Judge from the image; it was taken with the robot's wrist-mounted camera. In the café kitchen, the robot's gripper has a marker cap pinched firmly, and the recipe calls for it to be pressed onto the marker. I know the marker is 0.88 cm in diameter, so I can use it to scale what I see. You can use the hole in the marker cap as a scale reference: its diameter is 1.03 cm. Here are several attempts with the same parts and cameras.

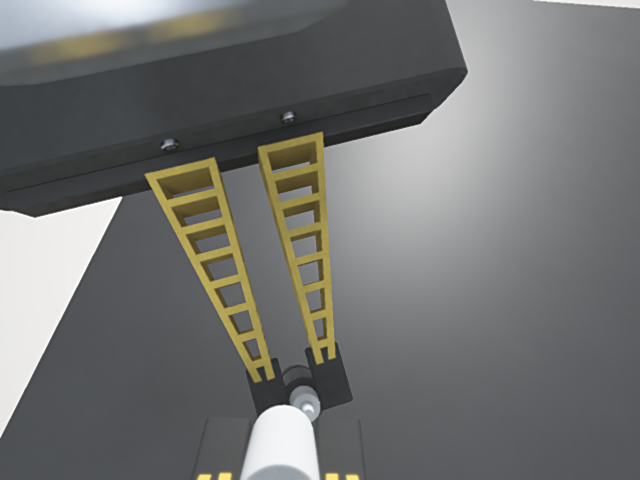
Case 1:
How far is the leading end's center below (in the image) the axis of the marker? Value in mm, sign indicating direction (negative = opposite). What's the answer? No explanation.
0.5

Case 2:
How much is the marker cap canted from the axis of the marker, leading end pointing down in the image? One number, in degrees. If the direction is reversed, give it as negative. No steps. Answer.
-5

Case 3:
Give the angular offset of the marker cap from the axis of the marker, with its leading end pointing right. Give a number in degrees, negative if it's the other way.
2

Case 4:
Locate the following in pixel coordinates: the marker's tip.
(308, 414)

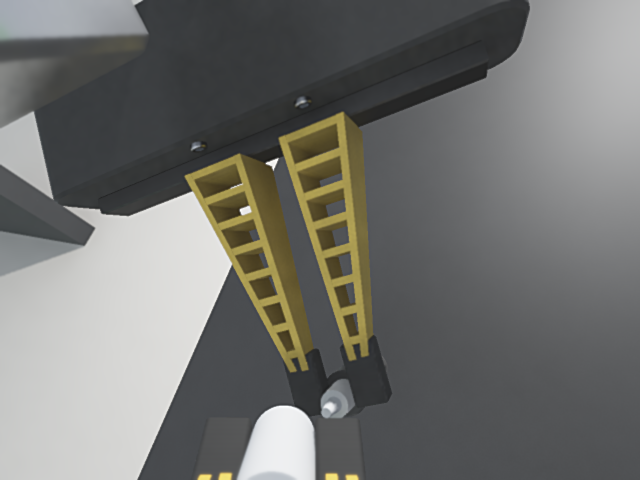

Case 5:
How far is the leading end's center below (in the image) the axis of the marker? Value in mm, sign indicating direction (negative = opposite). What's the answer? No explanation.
-0.3

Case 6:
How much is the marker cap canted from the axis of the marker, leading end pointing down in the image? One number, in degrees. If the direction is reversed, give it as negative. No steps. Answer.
-1

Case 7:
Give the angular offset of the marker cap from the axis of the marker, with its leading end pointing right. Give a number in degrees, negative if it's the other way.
-20

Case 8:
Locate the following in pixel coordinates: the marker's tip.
(326, 412)
